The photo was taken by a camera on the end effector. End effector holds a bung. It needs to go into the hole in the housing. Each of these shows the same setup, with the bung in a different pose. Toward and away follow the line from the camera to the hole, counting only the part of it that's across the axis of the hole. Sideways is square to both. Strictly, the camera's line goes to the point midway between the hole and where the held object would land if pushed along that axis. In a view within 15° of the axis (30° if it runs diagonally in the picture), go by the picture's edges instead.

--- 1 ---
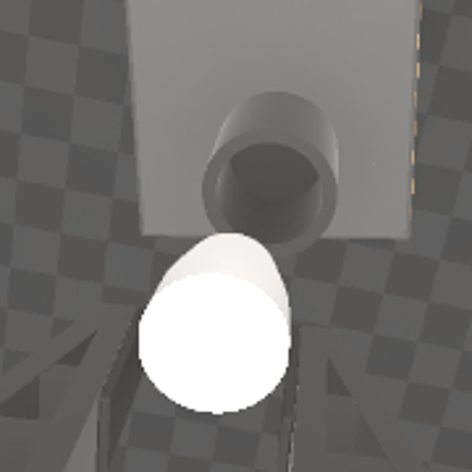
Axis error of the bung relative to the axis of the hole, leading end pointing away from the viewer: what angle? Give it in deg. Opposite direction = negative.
2
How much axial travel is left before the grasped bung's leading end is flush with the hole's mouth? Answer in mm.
37.2 mm

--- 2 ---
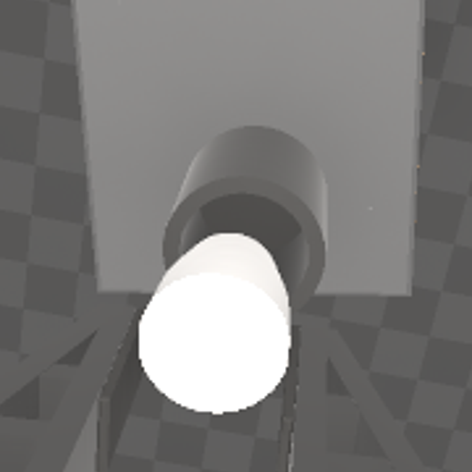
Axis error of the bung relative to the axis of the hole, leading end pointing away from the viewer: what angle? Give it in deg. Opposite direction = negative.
2
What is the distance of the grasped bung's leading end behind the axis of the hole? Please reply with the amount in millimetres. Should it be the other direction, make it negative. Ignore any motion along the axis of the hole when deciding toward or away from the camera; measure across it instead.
2.5
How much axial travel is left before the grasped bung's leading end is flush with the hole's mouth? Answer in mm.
3.1 mm

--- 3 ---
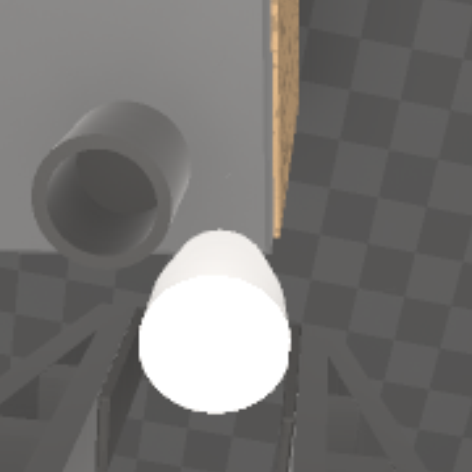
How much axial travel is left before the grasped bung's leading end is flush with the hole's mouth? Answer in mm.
29.2 mm

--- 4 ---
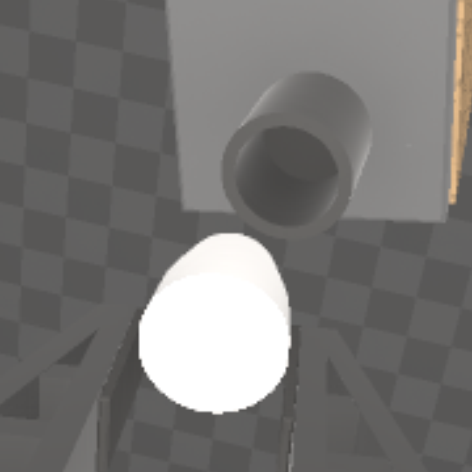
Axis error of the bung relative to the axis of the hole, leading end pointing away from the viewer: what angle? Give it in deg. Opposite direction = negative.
9
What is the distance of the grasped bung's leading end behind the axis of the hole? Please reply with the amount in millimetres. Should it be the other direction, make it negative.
0.2
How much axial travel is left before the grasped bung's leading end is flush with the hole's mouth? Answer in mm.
40.0 mm

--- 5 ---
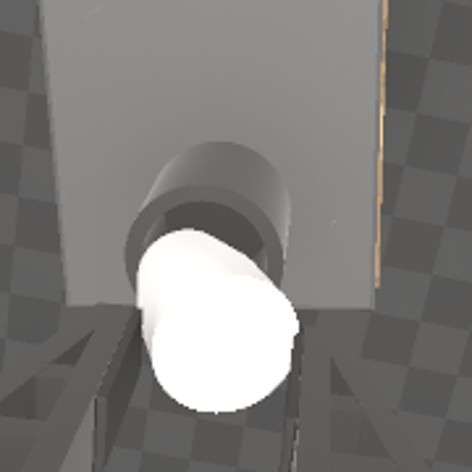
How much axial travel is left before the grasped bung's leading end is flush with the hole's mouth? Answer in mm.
6.7 mm

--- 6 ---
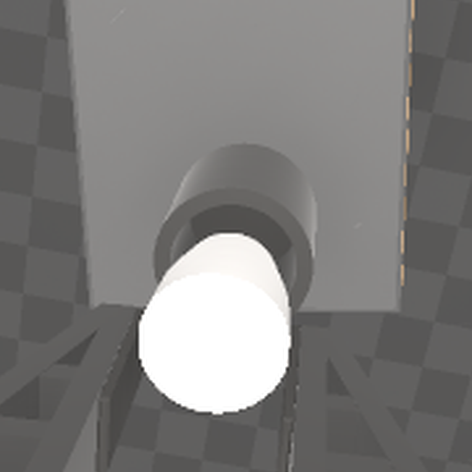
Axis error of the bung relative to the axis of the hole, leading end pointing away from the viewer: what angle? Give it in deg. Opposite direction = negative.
0
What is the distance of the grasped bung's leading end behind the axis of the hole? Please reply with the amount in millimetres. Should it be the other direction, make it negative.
0.0
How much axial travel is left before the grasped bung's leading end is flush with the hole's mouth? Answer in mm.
4.9 mm

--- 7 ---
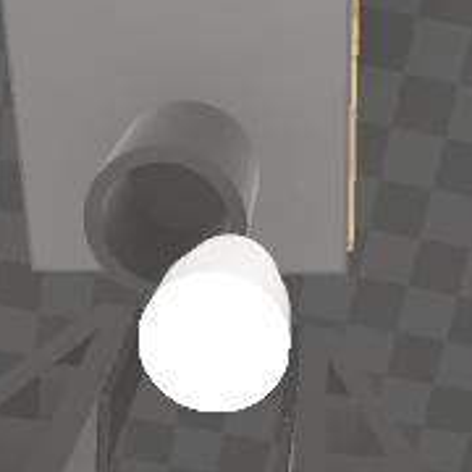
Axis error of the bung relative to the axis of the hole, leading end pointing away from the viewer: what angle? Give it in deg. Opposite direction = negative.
3
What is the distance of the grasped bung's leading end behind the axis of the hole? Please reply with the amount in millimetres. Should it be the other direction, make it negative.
3.4
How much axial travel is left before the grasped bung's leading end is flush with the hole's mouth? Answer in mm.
3.3 mm
